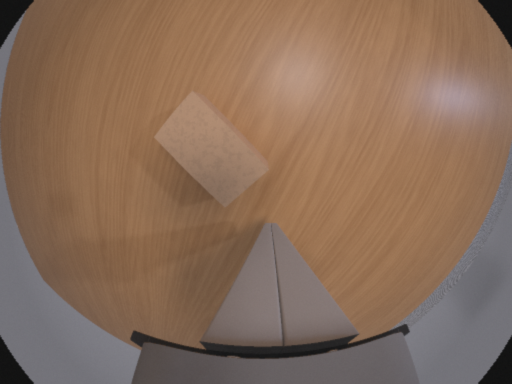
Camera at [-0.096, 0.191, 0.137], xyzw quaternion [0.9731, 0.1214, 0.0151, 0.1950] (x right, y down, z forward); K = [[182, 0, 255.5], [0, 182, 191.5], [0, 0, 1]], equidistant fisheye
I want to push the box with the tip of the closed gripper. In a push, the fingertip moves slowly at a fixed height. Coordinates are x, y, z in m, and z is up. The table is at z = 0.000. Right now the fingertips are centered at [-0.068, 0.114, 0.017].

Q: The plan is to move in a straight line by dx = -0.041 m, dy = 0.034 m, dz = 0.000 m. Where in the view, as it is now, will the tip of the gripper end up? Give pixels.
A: [227, 177]

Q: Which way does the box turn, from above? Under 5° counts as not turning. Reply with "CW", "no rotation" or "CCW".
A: no rotation

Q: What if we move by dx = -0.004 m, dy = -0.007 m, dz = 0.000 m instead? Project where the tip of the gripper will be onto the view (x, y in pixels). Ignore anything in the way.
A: [263, 235]
